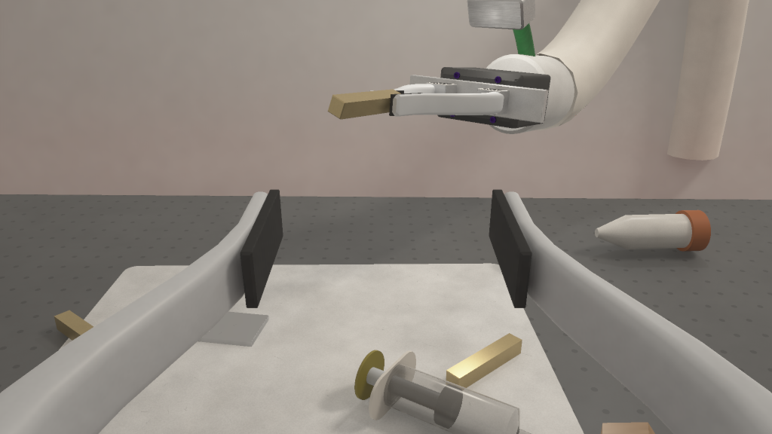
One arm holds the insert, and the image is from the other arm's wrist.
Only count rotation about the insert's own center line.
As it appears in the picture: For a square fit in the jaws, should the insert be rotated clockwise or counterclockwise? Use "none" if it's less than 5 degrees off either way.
counterclockwise
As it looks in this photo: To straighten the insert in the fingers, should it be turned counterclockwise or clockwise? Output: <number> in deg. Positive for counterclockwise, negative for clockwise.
+19.3
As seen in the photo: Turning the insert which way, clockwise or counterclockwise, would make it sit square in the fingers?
counterclockwise
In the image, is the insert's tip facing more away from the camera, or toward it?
toward
